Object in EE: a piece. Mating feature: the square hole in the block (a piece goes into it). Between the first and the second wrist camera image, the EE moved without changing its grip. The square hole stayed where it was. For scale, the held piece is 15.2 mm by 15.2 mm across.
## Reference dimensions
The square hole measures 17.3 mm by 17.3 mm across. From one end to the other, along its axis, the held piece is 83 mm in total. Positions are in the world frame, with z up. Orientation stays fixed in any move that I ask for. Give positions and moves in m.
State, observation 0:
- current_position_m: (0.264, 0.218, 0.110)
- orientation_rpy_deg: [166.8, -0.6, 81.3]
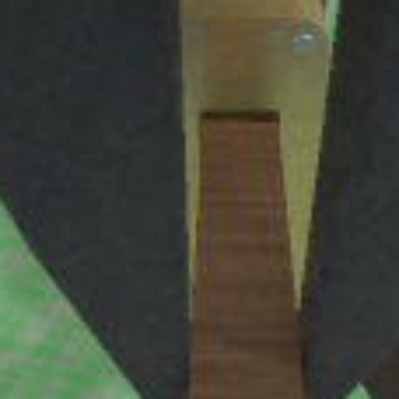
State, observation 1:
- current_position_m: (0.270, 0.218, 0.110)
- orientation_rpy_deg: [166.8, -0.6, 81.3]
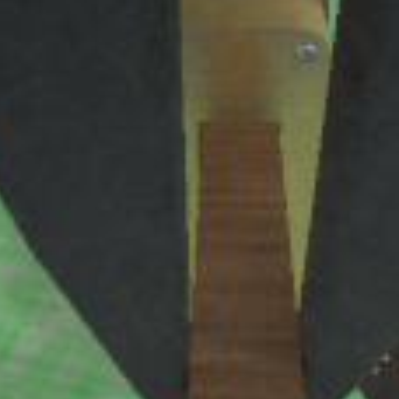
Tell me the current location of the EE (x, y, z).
(0.270, 0.218, 0.110)

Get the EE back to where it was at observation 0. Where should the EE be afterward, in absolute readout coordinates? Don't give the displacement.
(0.264, 0.218, 0.110)

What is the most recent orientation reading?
[166.8, -0.6, 81.3]
